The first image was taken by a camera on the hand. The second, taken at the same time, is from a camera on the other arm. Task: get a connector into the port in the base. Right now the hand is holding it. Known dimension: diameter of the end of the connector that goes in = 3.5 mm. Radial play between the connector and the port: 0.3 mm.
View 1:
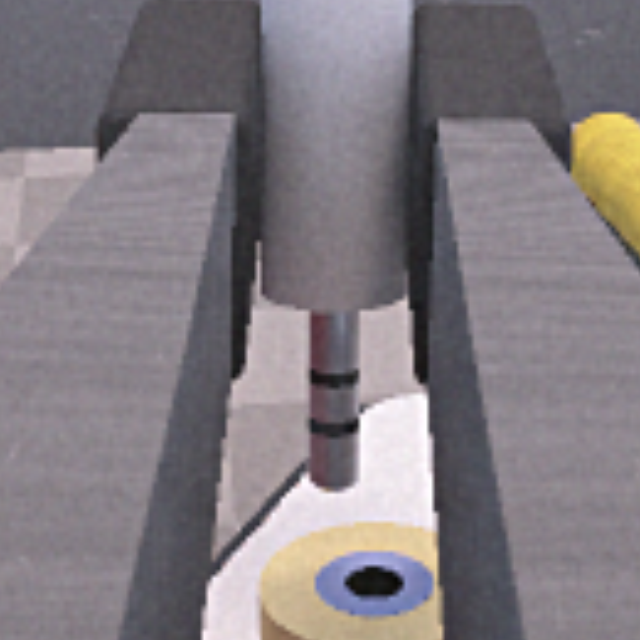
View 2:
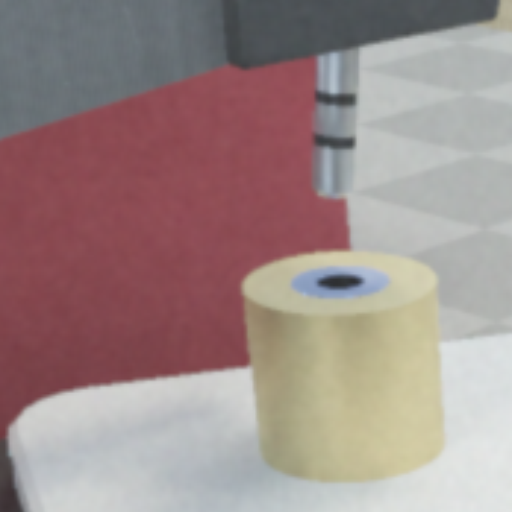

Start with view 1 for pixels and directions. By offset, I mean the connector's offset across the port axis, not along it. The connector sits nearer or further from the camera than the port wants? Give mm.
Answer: Further, 1.9 mm.
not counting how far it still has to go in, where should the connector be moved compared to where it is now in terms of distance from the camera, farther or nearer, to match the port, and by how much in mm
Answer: nearer, 1.9 mm
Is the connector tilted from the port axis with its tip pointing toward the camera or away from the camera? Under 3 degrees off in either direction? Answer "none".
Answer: Toward
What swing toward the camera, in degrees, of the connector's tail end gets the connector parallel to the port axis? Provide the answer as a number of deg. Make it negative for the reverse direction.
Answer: 7.8
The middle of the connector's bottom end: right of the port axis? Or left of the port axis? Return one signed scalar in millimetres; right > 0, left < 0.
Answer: -2.8
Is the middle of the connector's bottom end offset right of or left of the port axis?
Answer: Left
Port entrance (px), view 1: (374, 583)
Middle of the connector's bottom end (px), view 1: (333, 485)
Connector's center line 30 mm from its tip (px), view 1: (335, 59)
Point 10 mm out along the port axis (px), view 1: (373, 454)
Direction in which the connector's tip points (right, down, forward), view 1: [0.00, 0.99, 0.16]
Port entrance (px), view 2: (340, 282)
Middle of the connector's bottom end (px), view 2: (332, 194)
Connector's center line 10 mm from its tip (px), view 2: (337, 73)
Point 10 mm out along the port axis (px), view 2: (331, 165)
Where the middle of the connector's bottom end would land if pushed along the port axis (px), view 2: (338, 269)
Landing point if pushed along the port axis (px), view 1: (334, 568)
